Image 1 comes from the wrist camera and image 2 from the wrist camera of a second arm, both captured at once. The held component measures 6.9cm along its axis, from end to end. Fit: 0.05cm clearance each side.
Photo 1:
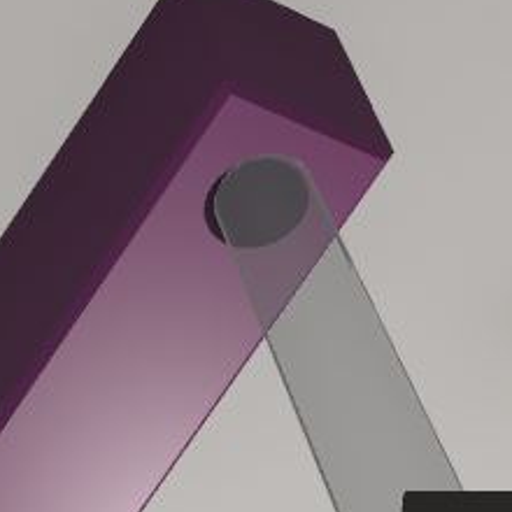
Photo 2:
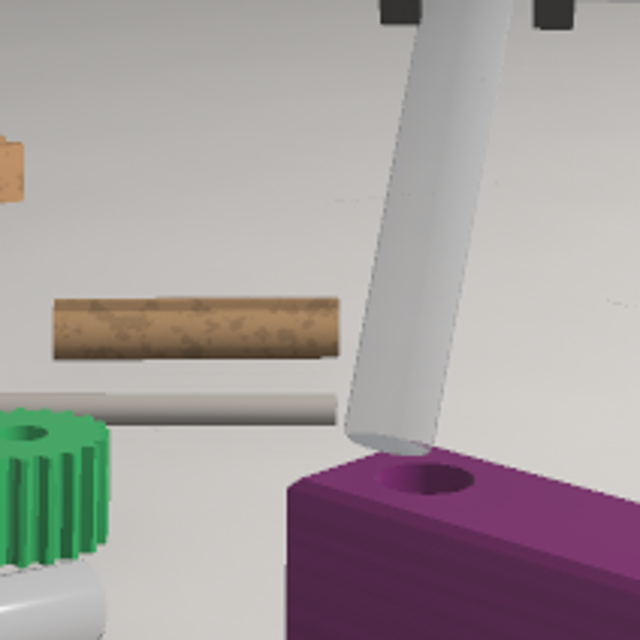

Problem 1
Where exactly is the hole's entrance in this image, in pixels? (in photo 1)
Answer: (257, 204)

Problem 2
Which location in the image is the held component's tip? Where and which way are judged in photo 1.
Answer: (260, 188)

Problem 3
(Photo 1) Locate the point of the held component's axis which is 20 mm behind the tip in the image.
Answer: (316, 314)

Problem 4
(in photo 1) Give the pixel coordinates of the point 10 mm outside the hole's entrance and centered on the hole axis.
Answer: (273, 254)

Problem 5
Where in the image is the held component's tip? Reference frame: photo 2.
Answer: (387, 444)

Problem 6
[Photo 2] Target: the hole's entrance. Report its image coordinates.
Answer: (425, 478)

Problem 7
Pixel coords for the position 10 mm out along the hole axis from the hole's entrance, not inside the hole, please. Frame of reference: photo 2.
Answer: (426, 396)

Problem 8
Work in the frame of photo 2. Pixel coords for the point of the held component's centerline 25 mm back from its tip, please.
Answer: (424, 241)

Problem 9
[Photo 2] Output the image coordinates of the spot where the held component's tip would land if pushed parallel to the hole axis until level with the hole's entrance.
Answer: (386, 476)

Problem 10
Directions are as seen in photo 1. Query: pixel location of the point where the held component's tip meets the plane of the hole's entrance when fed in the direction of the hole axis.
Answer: (254, 169)

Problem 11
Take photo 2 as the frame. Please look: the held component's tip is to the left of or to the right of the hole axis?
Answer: Left

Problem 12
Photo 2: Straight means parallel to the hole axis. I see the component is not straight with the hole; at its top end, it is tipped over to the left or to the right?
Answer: It is tipped to the right.

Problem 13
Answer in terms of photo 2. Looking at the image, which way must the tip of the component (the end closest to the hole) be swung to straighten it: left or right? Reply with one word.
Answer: right

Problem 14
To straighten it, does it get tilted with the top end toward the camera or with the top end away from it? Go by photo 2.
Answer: Top toward

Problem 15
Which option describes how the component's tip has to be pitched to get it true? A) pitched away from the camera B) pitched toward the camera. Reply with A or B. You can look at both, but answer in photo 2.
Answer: A

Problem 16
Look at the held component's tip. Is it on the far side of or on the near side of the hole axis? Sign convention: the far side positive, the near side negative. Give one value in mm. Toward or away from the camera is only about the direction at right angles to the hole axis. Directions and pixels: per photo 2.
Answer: +0.3
